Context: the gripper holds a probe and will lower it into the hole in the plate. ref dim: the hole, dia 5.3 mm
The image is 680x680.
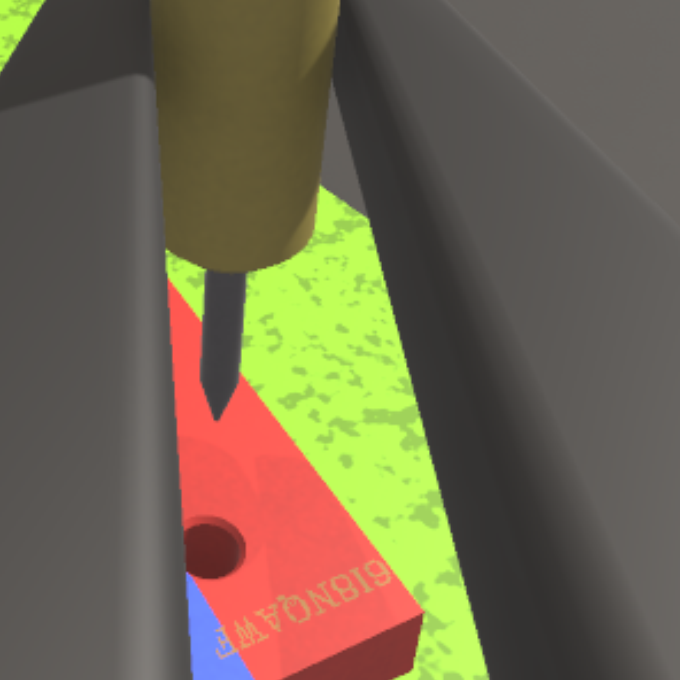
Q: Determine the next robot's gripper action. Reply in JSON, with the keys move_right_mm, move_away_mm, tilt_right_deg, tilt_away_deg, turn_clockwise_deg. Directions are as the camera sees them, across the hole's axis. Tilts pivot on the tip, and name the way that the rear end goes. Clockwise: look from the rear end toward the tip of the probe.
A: {"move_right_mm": 0.0, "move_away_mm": 0.0, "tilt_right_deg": 0, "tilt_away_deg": 1, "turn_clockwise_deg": 0}
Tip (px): (216, 419)
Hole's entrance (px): (207, 547)
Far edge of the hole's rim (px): (209, 520)
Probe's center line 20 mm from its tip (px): (230, 212)
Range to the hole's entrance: 11.2 cm
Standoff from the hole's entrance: 15 mm
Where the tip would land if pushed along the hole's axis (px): (207, 547)
